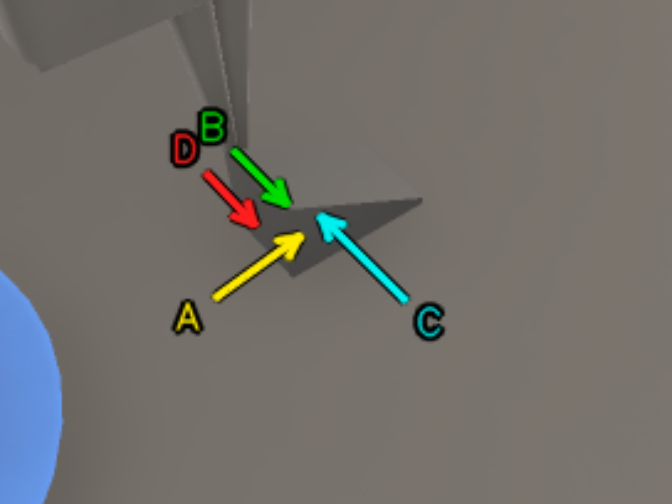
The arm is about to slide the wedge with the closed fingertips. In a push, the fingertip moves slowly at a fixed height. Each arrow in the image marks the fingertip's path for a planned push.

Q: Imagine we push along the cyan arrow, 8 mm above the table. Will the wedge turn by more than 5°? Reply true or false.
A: false
